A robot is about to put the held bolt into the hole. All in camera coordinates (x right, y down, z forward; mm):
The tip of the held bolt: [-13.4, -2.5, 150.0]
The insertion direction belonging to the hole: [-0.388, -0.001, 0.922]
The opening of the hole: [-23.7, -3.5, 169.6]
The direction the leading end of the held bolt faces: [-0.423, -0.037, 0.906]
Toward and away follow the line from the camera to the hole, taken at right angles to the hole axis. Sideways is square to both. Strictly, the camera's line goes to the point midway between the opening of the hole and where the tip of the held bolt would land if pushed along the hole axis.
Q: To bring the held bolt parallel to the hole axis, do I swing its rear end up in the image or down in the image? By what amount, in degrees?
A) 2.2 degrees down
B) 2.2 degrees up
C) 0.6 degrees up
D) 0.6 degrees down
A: B
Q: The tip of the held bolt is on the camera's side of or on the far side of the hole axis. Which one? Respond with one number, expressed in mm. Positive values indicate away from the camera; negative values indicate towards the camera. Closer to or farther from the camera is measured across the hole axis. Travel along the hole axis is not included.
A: 1.8
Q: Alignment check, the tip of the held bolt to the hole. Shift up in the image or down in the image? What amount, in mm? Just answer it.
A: up, 1.1 mm
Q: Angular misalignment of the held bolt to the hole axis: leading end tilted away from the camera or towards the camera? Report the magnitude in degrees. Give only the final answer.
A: towards, 2.1 degrees
